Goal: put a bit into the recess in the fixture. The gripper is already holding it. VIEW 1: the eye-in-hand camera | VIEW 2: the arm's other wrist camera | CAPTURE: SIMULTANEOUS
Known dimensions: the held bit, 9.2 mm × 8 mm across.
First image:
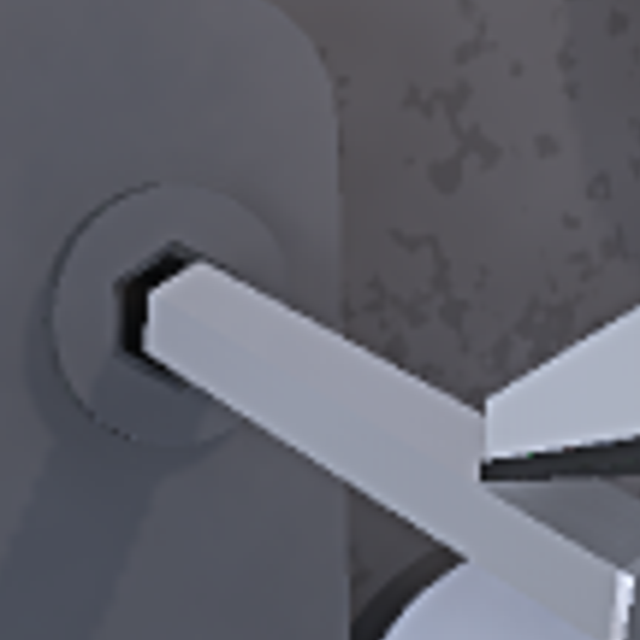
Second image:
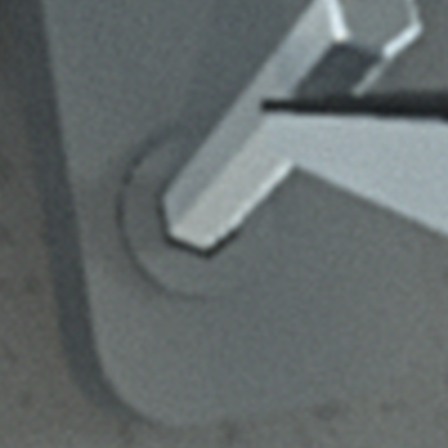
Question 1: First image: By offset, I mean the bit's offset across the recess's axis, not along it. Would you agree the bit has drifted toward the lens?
No
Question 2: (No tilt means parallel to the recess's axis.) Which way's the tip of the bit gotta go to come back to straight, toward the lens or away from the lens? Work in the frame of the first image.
Away
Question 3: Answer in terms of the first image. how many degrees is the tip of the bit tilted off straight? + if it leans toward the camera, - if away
+5°
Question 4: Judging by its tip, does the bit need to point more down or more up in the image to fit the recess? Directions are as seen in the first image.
down
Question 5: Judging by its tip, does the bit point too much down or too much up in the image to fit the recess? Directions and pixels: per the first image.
up
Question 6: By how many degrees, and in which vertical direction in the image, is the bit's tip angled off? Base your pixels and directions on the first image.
12° up
